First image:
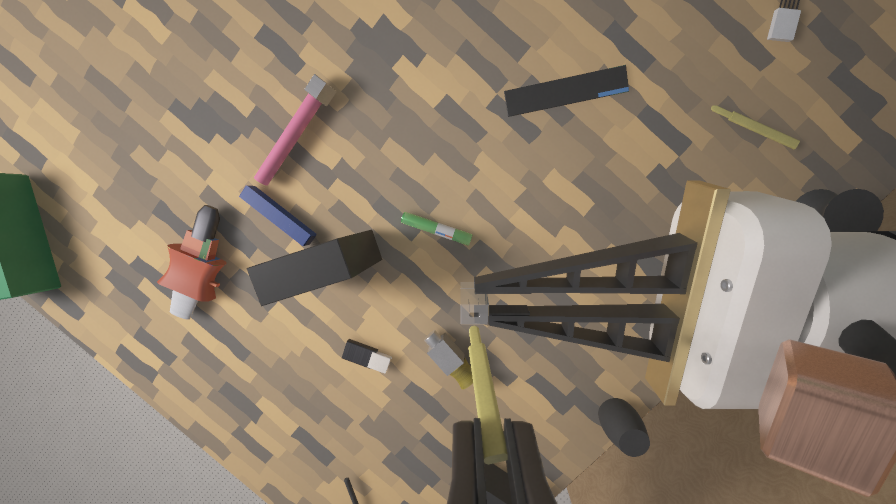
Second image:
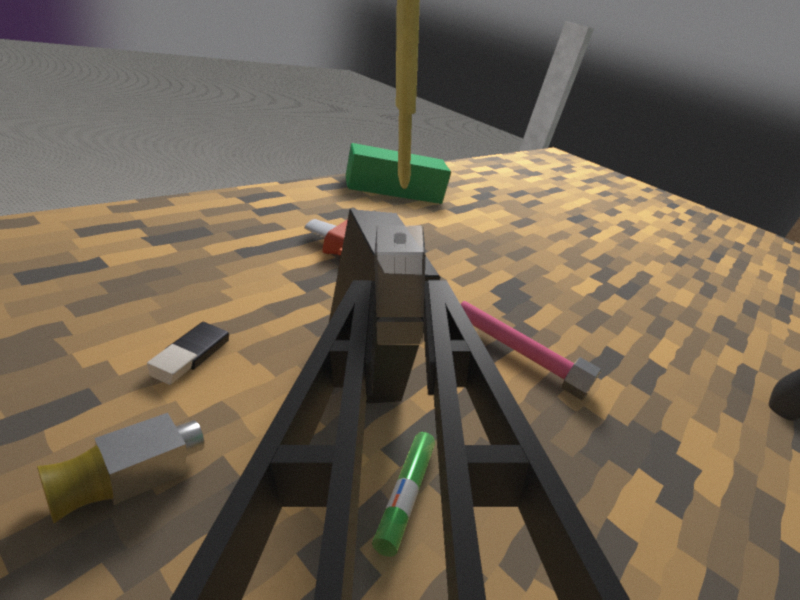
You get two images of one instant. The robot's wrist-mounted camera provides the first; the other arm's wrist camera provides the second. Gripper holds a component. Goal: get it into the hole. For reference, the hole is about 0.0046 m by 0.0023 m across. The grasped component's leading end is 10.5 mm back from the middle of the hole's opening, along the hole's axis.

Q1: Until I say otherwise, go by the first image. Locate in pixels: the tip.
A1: [473, 326]
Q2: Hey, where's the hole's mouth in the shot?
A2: [474, 314]
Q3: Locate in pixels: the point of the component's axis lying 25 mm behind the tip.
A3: [480, 365]
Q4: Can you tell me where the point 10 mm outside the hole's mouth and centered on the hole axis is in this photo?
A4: [475, 327]
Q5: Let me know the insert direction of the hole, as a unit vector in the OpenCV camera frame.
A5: [0.03, -0.35, 0.94]
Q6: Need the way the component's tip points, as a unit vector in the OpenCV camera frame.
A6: [-0.03, -0.34, 0.94]
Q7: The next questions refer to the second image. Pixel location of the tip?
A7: [403, 186]
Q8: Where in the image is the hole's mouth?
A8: [399, 238]
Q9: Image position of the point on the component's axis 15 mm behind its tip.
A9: [405, 103]
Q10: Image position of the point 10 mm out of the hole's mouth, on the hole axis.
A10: [399, 190]
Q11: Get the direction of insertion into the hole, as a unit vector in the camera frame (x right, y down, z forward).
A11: [0.00, 0.82, 0.58]
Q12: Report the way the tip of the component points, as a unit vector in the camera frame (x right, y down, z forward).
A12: [-0.02, 0.78, 0.62]
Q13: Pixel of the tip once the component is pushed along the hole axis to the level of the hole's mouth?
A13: [403, 235]
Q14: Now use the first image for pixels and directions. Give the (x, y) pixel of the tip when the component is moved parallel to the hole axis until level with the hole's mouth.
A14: [472, 313]
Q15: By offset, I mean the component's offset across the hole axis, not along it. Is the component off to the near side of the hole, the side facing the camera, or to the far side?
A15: near
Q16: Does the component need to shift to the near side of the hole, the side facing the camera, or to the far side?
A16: far
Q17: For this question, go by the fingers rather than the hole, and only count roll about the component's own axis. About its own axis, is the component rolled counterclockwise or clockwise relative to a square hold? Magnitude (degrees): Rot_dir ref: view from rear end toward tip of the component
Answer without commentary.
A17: 13° counterclockwise
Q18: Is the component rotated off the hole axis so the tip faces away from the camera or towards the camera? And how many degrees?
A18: 1° away
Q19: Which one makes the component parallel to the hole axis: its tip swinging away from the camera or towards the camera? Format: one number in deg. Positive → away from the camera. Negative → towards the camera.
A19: -1
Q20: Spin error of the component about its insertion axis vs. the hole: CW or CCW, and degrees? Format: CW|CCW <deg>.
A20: CCW 13
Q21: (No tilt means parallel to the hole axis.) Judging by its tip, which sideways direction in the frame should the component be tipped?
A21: Right
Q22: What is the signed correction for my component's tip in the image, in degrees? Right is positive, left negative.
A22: 3°
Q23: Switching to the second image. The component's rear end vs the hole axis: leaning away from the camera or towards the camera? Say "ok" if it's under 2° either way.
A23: Towards
